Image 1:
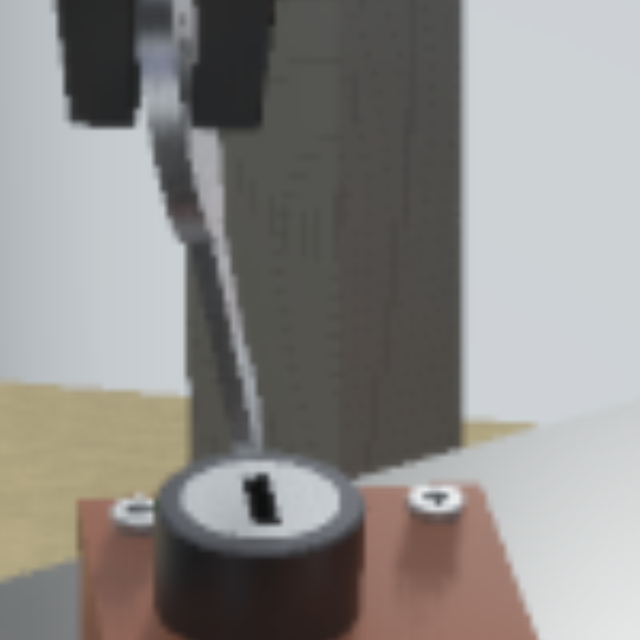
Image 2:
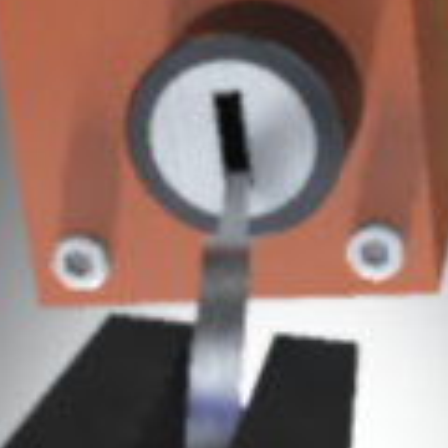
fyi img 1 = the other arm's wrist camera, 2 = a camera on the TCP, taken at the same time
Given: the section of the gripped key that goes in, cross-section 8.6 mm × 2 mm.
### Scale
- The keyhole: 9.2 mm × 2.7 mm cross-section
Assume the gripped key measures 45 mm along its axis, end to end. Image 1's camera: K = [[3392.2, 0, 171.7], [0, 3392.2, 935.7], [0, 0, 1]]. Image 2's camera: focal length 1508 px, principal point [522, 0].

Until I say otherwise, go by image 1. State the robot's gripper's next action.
Tilt the gripped key's back end 12° right and 2° away from the camera, pivoting on its tip. Twist it 10° counterclockwise, as seen from its back end. Shift the gripped key 1.0 mm right and 5.3 mm towards the camera. Then push it straight in.
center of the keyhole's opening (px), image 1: [260, 499]
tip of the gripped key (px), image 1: [251, 449]
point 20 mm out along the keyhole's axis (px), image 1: [266, 300]
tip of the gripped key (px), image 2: [236, 207]
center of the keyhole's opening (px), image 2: [233, 140]
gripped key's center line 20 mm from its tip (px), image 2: [226, 312]
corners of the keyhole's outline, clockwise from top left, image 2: [211, 91], [241, 89], [254, 188], [224, 189]
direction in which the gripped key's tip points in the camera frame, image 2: [-0.15, -0.26, 0.96]
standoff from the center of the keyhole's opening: 2.4 mm
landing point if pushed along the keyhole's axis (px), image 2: [242, 196]
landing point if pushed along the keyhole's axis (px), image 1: [251, 471]
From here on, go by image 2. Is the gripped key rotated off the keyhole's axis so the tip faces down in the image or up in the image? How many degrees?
down, 1°
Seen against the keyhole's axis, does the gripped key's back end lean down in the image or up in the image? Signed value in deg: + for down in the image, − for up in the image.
-1
